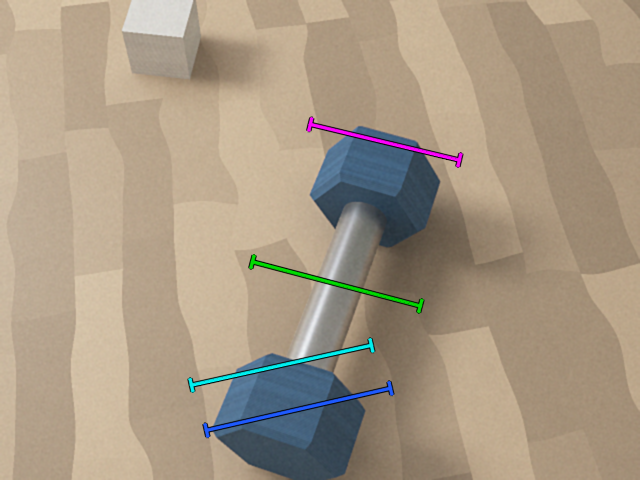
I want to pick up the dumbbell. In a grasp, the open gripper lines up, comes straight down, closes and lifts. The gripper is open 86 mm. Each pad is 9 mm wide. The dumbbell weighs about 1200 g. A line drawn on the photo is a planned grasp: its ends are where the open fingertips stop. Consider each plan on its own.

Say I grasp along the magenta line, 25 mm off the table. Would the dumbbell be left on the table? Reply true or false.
true

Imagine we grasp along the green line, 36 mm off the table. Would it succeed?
No.
